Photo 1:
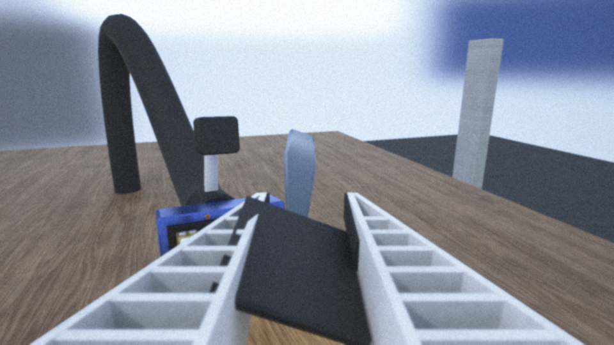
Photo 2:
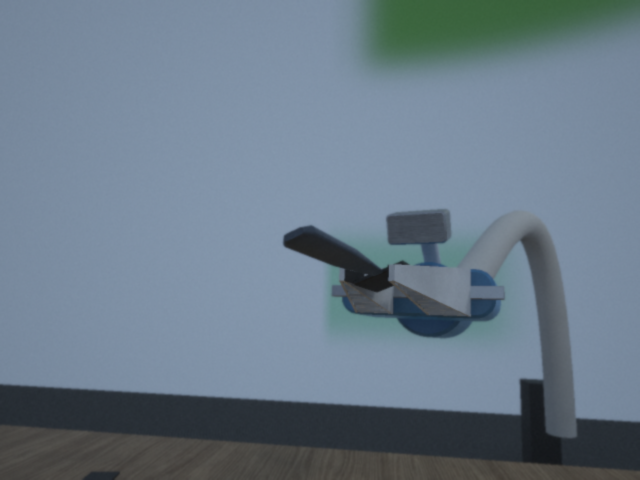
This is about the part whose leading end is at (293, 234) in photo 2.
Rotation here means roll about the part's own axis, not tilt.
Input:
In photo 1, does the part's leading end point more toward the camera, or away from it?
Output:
Away
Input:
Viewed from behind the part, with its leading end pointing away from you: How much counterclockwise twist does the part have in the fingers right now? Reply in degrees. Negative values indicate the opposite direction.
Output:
-22
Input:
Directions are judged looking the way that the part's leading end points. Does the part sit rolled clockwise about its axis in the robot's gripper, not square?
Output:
Yes
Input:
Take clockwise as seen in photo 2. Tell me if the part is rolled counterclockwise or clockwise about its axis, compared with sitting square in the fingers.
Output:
Counterclockwise
